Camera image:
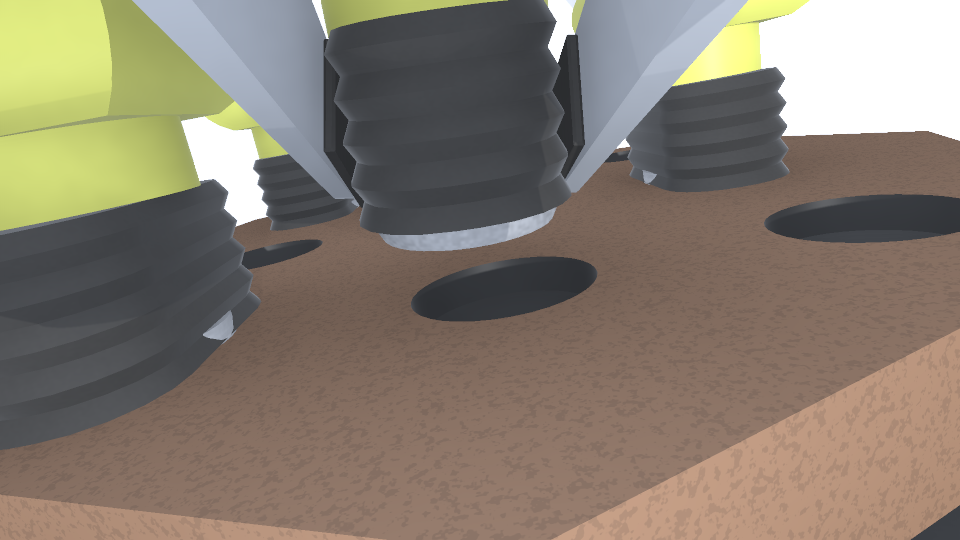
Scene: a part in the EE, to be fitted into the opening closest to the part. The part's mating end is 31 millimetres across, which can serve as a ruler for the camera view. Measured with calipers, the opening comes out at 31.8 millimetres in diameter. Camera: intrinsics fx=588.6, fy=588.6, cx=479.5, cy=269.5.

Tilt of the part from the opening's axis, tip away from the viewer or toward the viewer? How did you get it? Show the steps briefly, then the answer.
If it were straight, the part would be seen about 79° from end-on
It's seen about 75° from end-on
Its rear end leans 79 - 75 = 4° toward the viewer, so its tip points away from the viewer
So: Away
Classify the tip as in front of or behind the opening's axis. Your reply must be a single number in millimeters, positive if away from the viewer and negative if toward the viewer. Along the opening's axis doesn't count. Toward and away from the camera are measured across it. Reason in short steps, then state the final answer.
Tip at [468, 222], opening at [502, 284]
Gap along the axis ≈ 10.6 mm
Pushed straight in, it lands at [479, 280]
Its miss has a component of 8.5 px away from the viewer
Scale that way ≈ 1.66 px/mm
Offset = 8.5 / 1.66 = 5.1 mm
So: 5.1
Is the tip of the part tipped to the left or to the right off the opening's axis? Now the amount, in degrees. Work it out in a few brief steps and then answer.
Tip at [468, 222]
30 mm back along its center line: [440, 38]
If it were straight, that would be at [433, 41]
The difference has a component of 8.3 px to the right
At about 6.33 px/mm, that's 8.3 / 6.33 = 1.3 mm
Its rear end leans asin(1.3 / 30) = 2° that way, so its tip points to the left
So: Left, 2 degrees
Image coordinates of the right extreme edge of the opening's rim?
[594, 267]
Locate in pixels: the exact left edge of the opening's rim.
[411, 301]
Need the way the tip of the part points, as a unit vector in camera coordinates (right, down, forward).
[0.13, 0.93, 0.33]
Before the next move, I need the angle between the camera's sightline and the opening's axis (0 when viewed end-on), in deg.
73 degrees
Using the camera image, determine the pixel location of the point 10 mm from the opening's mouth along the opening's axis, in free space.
[492, 227]
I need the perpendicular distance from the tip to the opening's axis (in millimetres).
6.4 mm
